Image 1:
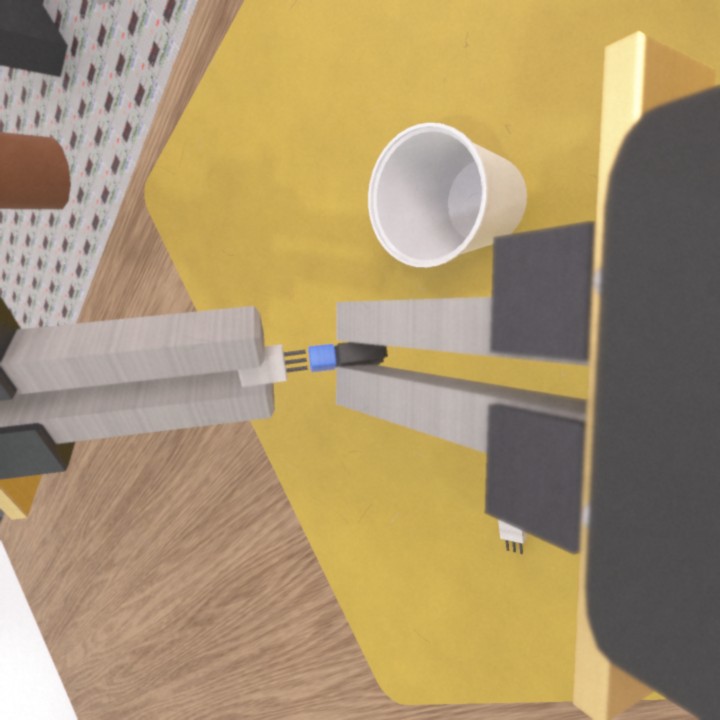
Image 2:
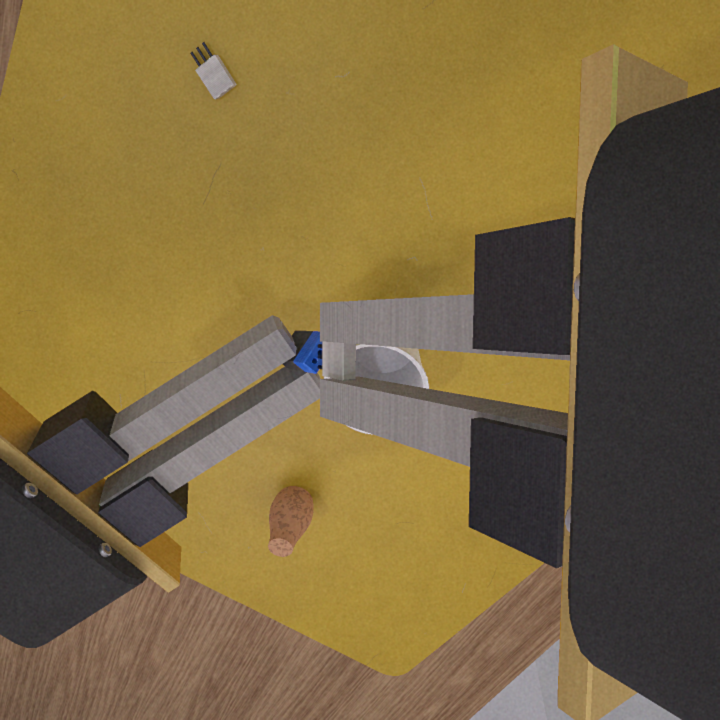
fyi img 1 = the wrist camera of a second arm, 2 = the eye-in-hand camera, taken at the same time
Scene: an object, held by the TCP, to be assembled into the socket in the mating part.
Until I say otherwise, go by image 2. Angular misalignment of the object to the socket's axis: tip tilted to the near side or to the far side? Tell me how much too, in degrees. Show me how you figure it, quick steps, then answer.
Tip at (319, 356)
20 mm back along its center line: (348, 360)
If it were straight, that would be at (350, 360)
The difference has a component of 2.1 px to the near side
At about 2.82 px/mm, that's 2.1 / 2.82 = 0.7 mm
Its rear end leans asin(0.7 / 20) = 2° that way, so its tip points to the far side
Final answer: 2 degrees to the far side
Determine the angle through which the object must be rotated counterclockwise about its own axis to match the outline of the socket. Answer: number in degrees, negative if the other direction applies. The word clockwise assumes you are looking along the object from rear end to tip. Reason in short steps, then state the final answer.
Across its tip, its midline runs from (319, 368) to (319, 344)
Matched to the socket, that would run from (312, 366) to (325, 346)
So it's rolled about 37° counterclockwise
Final answer: -37
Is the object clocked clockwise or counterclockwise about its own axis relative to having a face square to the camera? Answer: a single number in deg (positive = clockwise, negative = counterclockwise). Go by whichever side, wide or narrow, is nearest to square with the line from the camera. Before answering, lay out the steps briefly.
Across its tip, its midline runs from (319, 368) to (319, 344)
Square to the camera, that would run from (317, 368) to (321, 344)
So it's rolled about 9° counterclockwise
Final answer: -9
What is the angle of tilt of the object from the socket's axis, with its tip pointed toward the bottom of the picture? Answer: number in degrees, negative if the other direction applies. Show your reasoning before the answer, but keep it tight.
Tip at (319, 356)
20 mm back along its center line: (348, 360)
If it were straight, that would be at (350, 360)
The difference has a component of 0.6 px toward the bottom of the picture
At about 3.32 px/mm, that's 0.6 / 3.32 = 0.2 mm
Its rear end leans asin(0.2 / 20) = 1° that way, so its tip points toward the top of the picture
Final answer: -1
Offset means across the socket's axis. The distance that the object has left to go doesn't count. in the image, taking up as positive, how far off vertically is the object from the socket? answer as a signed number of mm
-1.3 mm
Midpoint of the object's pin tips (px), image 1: (306, 359)
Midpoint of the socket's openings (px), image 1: (309, 359)
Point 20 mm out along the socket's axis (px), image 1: (245, 367)
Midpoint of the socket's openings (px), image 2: (320, 352)
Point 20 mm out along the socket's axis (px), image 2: (351, 356)
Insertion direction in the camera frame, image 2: [-0.54, -0.07, 0.84]
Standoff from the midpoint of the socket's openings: 0.9 mm
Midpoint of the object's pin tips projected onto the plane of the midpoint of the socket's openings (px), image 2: (317, 356)
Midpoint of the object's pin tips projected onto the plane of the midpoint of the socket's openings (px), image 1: (309, 359)
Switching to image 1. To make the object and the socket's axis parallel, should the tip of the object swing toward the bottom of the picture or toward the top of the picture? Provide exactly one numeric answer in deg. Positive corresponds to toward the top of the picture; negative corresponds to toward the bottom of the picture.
-1
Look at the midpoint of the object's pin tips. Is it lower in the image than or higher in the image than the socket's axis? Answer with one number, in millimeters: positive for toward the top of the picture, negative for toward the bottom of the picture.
+0.2
